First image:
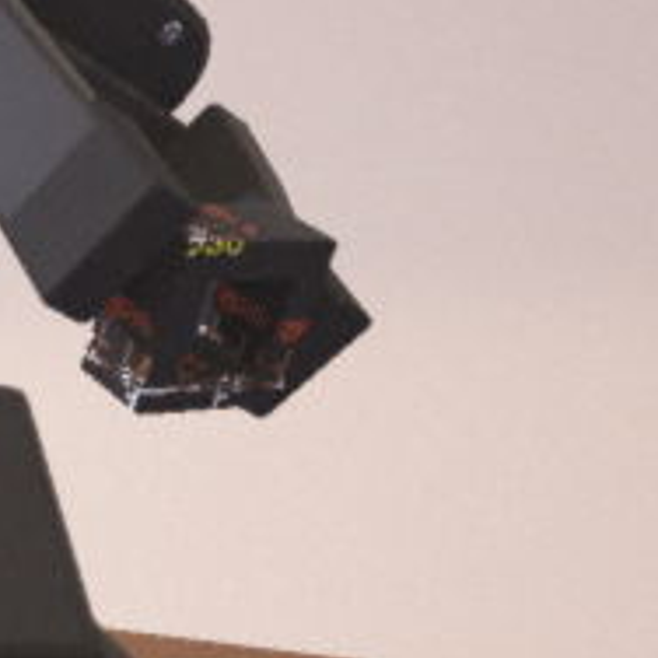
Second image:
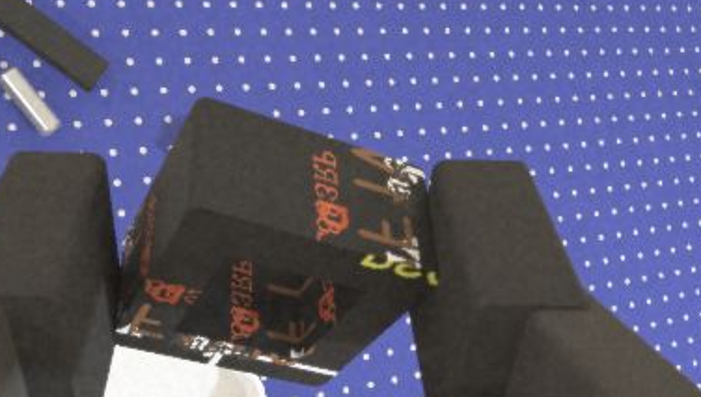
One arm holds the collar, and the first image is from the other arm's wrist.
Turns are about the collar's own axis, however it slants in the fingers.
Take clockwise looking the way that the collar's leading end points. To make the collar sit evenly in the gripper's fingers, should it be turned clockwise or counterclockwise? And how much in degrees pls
Counterclockwise, 24°

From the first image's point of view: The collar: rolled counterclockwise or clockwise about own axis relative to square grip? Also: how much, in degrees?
Counterclockwise, 24°

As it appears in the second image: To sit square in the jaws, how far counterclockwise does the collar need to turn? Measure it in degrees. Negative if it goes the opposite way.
24
